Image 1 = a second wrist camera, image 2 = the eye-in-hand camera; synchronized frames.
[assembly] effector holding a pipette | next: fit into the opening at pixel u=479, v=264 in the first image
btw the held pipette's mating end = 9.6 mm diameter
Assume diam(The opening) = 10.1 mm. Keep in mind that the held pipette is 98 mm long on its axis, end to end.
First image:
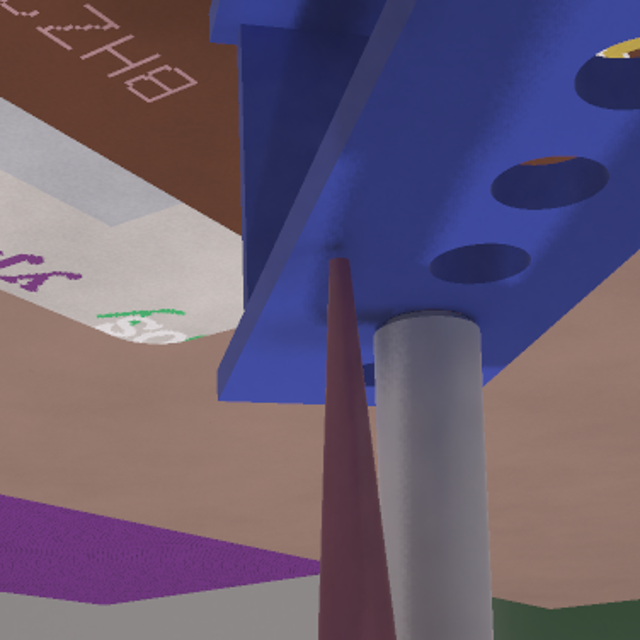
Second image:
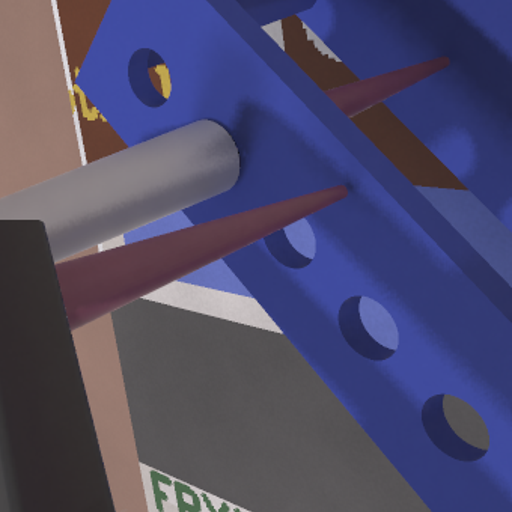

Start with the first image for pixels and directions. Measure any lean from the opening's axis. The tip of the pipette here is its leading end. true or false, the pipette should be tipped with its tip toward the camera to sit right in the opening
false
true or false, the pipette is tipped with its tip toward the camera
true
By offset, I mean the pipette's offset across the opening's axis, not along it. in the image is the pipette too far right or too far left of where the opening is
too far left
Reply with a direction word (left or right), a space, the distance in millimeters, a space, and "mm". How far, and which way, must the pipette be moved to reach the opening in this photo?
right 13.6 mm
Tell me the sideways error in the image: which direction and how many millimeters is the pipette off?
Left, 13.6 mm
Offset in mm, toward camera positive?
6.8 mm
